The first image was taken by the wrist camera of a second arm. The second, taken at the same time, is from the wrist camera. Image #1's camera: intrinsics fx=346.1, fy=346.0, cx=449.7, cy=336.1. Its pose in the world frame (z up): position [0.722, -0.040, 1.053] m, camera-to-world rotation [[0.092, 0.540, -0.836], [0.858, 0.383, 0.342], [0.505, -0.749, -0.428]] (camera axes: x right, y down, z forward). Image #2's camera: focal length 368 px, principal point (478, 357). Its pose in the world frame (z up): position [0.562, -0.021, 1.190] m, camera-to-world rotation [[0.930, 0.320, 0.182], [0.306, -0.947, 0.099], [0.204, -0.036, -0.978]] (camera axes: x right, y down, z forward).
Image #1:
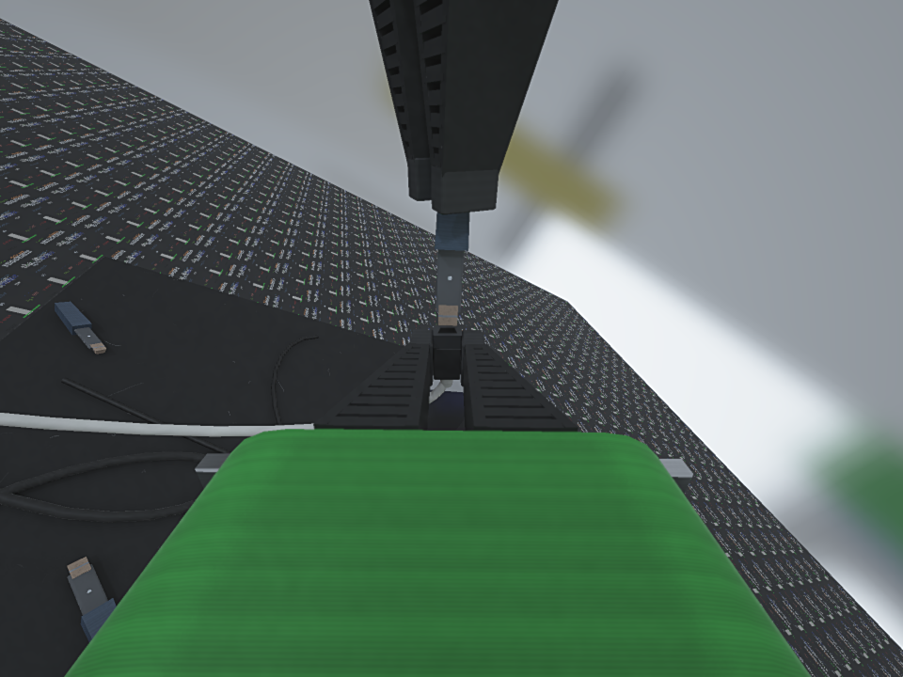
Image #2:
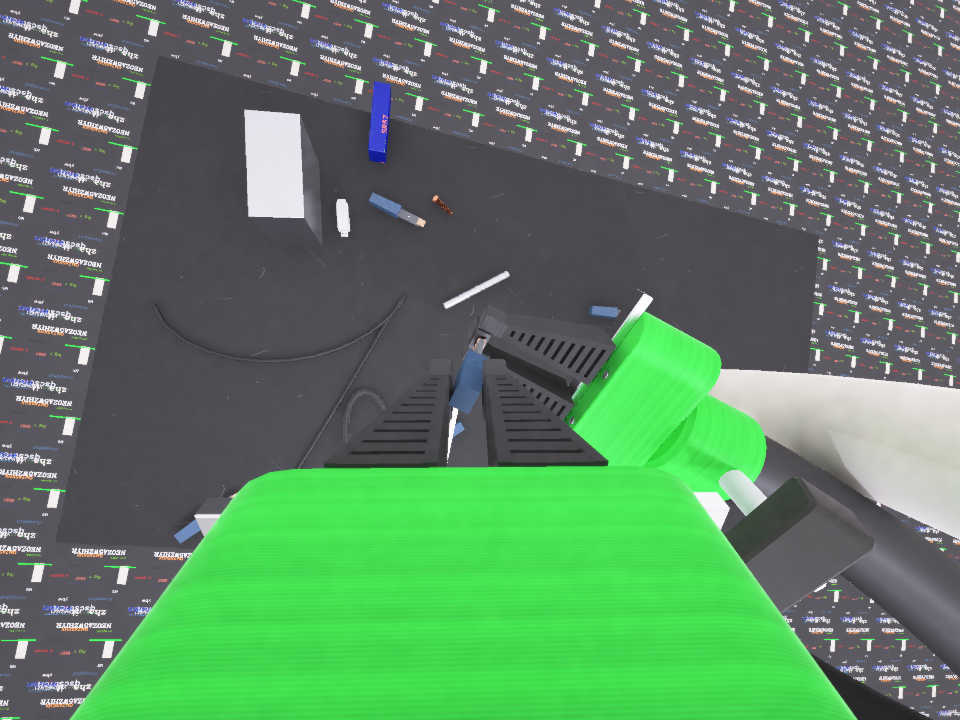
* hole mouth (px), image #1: (447, 330)
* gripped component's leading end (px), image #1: (447, 323)
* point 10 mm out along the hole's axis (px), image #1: (447, 309)
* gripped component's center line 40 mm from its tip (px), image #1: (452, 224)
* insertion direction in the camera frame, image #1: [-0.02, 0.84, 0.54]
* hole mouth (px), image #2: (479, 341)
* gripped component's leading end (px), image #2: (479, 344)
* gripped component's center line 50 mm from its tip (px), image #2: (469, 381)
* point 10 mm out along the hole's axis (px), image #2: (479, 349)
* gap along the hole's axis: 3 mm
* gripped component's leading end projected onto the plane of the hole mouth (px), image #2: (479, 341)
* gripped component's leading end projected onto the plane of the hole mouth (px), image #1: (447, 330)
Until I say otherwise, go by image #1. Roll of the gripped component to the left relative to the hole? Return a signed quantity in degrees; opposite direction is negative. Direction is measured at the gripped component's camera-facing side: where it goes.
-2
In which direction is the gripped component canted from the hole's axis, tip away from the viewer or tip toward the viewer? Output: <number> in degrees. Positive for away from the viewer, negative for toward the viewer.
-9
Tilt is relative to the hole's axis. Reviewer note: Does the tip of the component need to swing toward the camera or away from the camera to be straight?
The tip needs to swing 9° away from the camera.
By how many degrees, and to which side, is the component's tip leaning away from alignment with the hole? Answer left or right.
2 degrees, left
